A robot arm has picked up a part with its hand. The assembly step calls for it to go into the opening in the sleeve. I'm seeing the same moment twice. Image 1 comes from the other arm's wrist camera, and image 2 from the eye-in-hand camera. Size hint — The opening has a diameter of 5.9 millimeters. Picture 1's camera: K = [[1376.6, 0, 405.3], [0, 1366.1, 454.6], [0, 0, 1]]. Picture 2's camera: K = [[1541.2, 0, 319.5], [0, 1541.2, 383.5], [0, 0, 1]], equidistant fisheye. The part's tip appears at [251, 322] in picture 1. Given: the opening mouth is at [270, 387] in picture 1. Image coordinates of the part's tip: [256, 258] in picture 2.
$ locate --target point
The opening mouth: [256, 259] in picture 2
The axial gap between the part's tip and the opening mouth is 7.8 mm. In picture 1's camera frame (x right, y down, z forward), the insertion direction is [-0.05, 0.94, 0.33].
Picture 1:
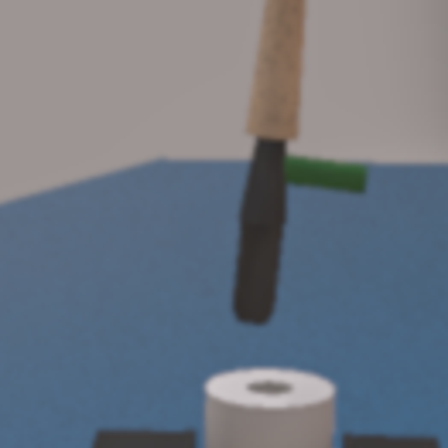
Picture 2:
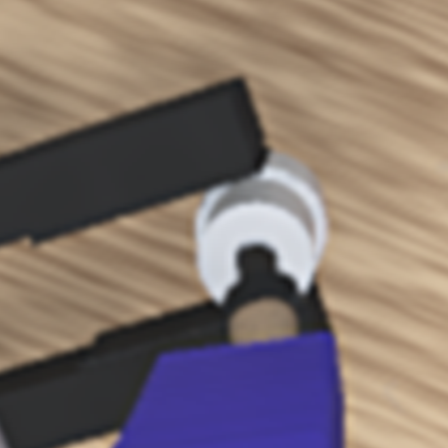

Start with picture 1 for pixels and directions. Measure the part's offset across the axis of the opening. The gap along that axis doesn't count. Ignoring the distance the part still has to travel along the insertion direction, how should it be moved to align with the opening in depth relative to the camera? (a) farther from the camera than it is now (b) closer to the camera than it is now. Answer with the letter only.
b

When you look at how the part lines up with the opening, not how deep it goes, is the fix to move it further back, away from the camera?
No

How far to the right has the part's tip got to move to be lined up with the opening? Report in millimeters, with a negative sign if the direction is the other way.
2.4

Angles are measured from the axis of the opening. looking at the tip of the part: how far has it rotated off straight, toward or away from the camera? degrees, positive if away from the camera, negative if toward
-3°

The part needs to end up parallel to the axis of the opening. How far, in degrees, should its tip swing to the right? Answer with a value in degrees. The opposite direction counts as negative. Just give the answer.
5

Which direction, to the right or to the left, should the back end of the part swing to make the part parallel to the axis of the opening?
left
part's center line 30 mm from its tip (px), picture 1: [279, 65]
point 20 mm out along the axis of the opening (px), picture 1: [273, 223]
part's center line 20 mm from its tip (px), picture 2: [262, 320]
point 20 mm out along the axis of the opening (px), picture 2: [247, 309]
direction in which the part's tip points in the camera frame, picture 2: [-0.07, -0.43, 0.90]
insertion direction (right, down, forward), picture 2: [0.01, -0.37, 0.93]
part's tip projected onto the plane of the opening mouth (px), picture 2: [259, 240]
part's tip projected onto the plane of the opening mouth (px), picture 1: [250, 384]

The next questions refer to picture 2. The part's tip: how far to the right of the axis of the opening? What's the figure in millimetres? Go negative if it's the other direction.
0.0
